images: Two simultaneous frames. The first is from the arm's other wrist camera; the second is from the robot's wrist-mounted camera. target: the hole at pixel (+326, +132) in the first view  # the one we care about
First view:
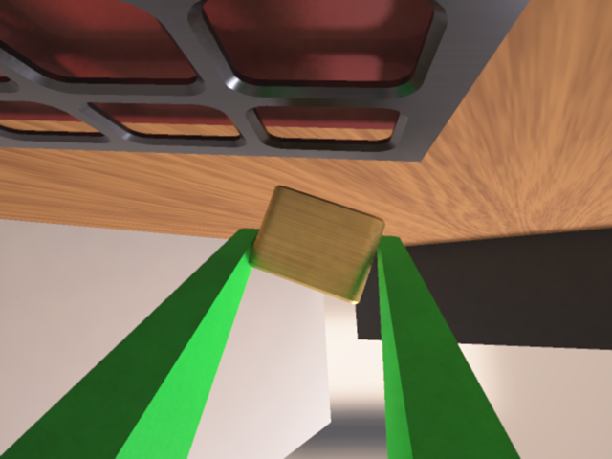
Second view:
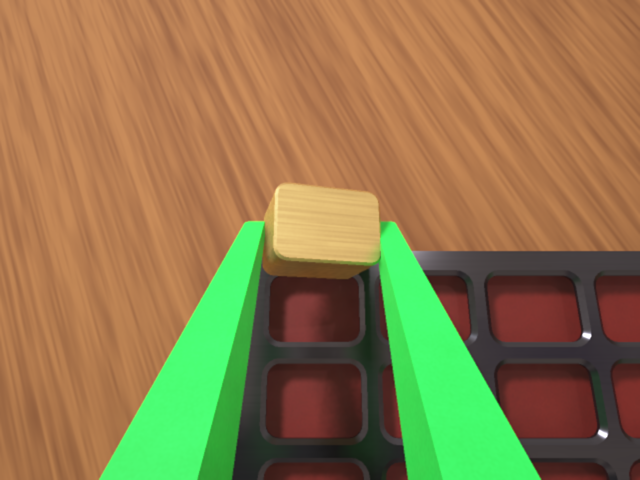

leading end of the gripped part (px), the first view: [331, 207]
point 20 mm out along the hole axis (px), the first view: [321, 202]
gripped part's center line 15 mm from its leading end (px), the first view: [316, 249]
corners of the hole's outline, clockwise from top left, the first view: [248, 109], [402, 112], [388, 150], [269, 146]
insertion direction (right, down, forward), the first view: [0.07, -0.99, 0.12]
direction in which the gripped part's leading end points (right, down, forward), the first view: [0.33, -0.94, 0.07]
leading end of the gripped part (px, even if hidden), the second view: [309, 244]
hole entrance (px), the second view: [314, 307]
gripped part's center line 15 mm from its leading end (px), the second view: [320, 233]
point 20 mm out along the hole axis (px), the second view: [313, 302]
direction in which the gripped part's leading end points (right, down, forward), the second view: [-0.27, 0.27, 0.92]
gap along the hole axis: 1.7 cm
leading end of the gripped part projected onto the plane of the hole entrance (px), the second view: [310, 254]
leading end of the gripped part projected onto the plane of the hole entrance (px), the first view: [334, 157]
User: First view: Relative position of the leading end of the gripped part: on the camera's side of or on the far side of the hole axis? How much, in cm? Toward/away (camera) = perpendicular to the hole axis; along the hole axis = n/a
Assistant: 2.2 cm to the far side
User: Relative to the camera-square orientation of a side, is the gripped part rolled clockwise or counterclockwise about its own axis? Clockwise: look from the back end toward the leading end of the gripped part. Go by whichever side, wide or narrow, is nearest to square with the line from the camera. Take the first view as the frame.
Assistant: counterclockwise
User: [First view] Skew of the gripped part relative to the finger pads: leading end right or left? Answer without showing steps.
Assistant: right
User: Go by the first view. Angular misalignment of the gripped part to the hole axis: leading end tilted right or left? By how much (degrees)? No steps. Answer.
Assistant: 16 deg right
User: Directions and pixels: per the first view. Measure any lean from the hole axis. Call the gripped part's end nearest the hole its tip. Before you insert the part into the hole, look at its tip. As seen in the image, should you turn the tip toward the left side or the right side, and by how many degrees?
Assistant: The left side, 16 degrees
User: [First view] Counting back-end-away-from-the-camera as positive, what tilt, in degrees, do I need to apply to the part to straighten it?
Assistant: -2 degrees
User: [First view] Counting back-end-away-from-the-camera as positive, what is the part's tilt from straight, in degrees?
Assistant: 2 degrees
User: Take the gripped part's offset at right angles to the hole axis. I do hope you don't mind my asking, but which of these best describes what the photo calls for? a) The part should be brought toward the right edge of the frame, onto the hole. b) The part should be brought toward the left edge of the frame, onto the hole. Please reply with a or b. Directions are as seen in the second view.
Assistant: a
